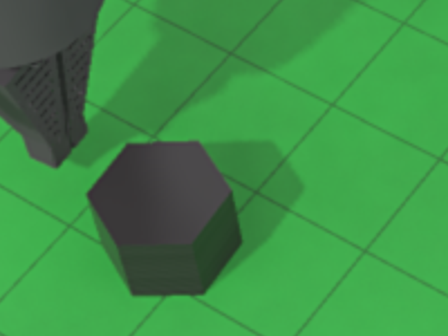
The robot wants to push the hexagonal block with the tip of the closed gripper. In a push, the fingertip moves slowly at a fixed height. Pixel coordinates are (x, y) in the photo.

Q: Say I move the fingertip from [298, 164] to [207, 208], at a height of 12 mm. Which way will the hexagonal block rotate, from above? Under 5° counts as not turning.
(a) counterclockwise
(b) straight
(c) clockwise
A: b
